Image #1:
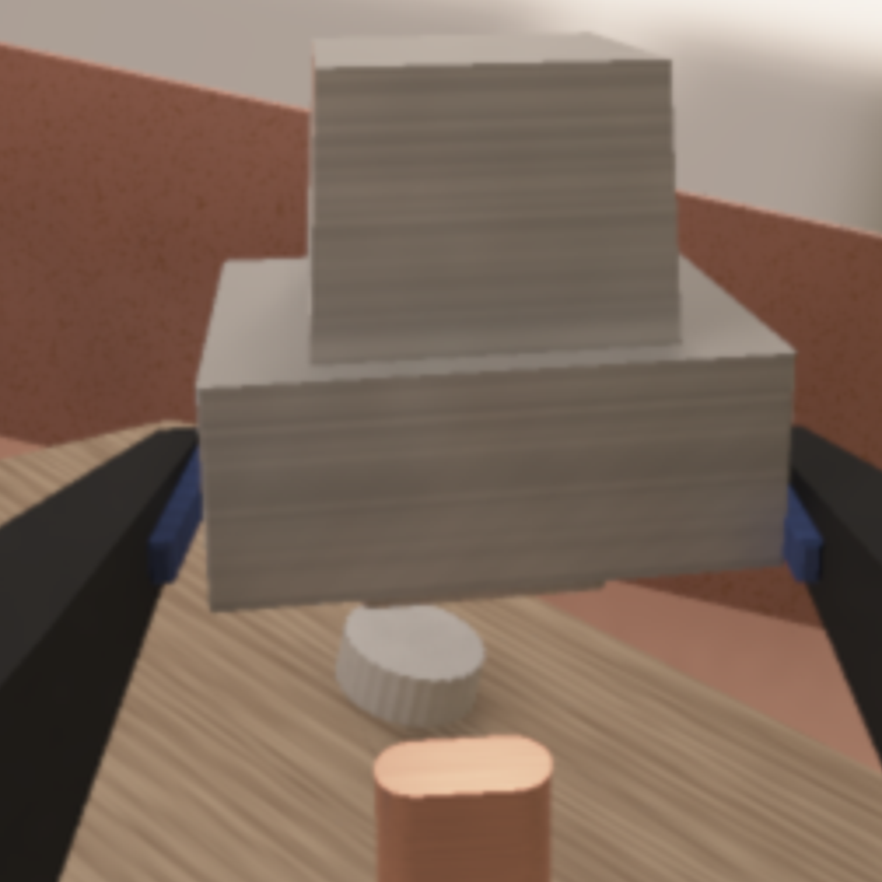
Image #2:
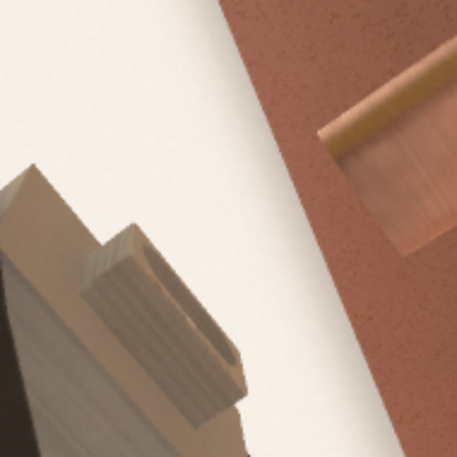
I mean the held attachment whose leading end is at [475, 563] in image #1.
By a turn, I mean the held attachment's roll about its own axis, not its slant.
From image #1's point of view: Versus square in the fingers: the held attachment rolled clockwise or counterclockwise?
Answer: Counterclockwise
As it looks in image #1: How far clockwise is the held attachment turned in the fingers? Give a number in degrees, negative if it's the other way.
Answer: -8
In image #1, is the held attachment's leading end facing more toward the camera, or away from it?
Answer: Away
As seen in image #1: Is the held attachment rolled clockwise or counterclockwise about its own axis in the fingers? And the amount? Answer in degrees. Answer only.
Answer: Counterclockwise, 8 deg
